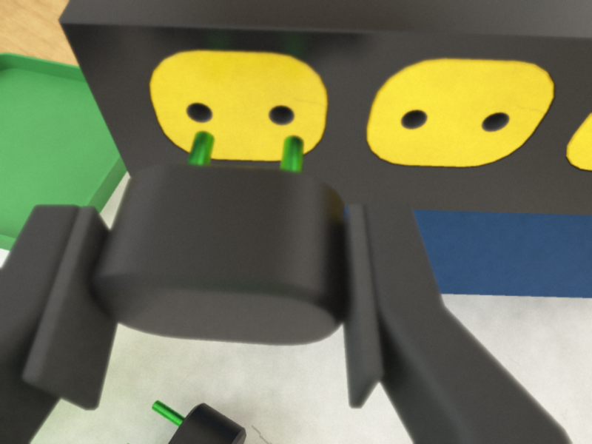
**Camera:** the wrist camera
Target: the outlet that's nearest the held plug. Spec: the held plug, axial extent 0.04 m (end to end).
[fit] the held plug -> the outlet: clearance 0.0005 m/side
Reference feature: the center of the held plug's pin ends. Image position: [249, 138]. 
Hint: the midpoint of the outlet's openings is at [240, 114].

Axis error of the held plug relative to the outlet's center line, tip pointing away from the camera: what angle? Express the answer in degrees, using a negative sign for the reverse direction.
-1
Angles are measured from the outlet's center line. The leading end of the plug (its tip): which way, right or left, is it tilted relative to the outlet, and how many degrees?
Right, 3°
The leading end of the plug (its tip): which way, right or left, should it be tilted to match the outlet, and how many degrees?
Left, 3°
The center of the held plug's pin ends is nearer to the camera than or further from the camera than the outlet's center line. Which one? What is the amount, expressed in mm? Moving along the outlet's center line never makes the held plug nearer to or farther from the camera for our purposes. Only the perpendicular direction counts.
Nearer, 3.3 mm
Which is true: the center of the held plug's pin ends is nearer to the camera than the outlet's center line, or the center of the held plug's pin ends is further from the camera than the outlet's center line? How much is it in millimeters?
Nearer, 3.3 mm
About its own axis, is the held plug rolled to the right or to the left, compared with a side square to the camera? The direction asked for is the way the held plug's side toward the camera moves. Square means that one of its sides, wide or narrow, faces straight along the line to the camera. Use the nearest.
Left
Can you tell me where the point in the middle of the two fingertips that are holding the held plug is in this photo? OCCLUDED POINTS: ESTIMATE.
[229, 235]
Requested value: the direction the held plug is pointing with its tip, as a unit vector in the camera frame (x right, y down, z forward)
[0.07, -0.84, 0.54]
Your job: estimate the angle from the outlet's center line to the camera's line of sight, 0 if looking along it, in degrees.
42°
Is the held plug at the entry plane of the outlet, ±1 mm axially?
No
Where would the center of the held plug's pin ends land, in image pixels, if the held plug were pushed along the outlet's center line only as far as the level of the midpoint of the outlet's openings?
[253, 105]
